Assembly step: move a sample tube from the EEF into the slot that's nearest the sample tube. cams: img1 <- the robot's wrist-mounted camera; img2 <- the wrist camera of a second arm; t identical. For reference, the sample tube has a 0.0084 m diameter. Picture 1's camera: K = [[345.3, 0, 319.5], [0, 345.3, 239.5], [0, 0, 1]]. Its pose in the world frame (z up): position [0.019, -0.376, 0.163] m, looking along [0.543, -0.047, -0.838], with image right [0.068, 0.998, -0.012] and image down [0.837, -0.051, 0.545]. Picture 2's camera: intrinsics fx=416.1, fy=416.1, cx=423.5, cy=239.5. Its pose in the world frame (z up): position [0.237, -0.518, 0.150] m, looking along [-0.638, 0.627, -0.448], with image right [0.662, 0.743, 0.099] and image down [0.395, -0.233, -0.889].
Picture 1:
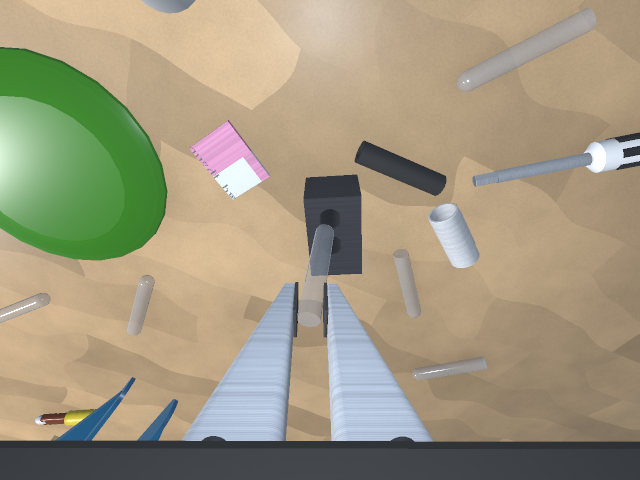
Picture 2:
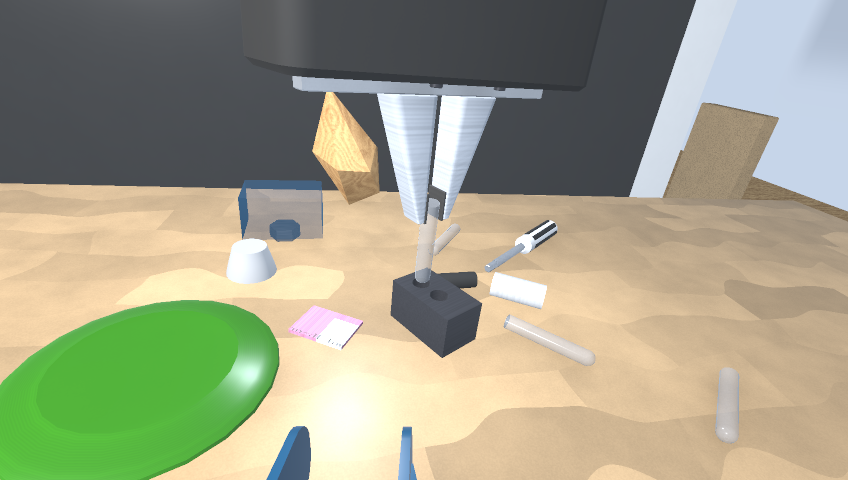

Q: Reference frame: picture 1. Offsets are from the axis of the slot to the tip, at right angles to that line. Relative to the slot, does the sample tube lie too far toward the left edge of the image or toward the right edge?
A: It lies too far toward the left edge.
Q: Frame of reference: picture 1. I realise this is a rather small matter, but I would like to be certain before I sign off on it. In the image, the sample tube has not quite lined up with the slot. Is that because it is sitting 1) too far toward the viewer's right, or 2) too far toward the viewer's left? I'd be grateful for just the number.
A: 2
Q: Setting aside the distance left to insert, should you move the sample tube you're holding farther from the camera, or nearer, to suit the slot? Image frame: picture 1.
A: Nearer
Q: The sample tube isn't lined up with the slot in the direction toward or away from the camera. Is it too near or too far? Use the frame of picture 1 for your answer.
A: Too far
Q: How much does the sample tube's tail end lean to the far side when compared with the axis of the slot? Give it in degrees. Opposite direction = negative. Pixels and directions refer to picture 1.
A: 8
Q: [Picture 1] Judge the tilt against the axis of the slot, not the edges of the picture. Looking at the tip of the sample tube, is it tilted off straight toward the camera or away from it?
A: Toward
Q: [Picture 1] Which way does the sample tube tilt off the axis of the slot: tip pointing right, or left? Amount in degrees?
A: 7° right
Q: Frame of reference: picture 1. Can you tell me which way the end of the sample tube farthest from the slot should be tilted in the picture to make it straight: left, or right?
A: Right
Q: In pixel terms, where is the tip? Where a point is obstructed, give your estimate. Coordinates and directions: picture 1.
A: x=325, y=227
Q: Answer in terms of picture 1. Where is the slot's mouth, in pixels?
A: x=330, y=219
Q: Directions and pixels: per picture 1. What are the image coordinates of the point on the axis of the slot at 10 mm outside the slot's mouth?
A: x=330, y=230
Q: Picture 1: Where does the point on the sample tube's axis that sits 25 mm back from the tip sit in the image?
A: x=318, y=266
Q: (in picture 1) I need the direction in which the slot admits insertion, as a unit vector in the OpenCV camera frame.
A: [0.01, -0.55, 0.84]
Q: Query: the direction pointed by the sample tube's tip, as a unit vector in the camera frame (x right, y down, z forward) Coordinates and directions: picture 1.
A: [0.13, -0.65, 0.75]
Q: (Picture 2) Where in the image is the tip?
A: x=421, y=281
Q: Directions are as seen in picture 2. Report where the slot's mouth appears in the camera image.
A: x=421, y=282
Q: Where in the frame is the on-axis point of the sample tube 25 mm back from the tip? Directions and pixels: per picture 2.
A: x=426, y=245
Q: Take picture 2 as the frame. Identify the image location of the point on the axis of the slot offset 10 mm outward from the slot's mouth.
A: x=423, y=267
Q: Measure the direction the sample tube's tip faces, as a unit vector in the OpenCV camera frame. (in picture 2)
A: [-0.09, 0.79, 0.60]
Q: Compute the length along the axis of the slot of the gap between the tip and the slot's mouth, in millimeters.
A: 3.4
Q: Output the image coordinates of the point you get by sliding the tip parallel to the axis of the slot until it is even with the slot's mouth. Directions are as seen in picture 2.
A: x=421, y=286
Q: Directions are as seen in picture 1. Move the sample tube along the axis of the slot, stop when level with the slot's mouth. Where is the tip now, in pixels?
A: x=325, y=224
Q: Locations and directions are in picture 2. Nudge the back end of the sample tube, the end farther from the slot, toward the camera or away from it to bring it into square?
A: Away from it
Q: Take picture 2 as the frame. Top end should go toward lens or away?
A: away
